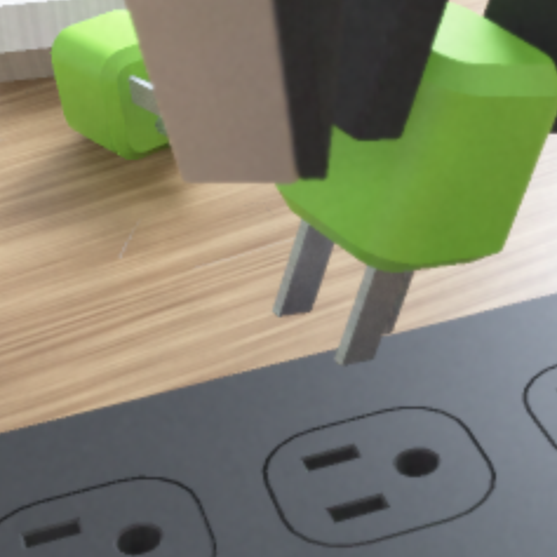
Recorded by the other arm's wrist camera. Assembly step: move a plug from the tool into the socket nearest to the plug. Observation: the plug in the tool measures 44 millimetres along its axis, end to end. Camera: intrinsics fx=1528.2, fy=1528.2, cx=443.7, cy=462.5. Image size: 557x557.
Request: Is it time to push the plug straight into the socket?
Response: No. Tilt the plug's upper end 23° left and 5° closer to the camera, pivoting on its tip. Twist it 26° clockwise, as seen from its upper end. Shift the plug 2.0 mm right and 6.3 mm closer to the camera. Then guide it straight in.
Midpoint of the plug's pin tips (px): [347, 332]
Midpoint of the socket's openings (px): [378, 472]
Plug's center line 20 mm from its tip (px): [393, 202]
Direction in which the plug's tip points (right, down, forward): [-0.33, 0.81, 0.48]
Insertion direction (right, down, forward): [0.06, 0.79, 0.61]
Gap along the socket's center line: 19.9 mm
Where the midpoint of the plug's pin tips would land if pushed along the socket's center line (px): [361, 448]
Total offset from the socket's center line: 6.6 mm
